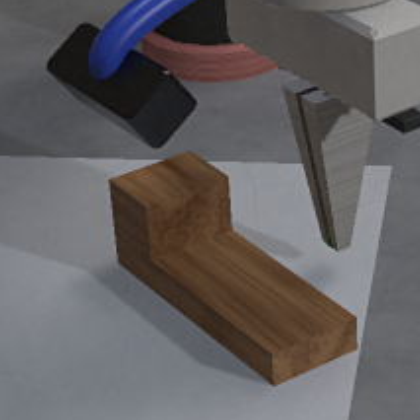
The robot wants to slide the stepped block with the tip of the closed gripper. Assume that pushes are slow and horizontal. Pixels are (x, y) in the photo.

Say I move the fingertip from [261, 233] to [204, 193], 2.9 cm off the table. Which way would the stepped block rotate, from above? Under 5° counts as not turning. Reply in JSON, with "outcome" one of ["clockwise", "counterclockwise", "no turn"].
{"outcome": "counterclockwise"}
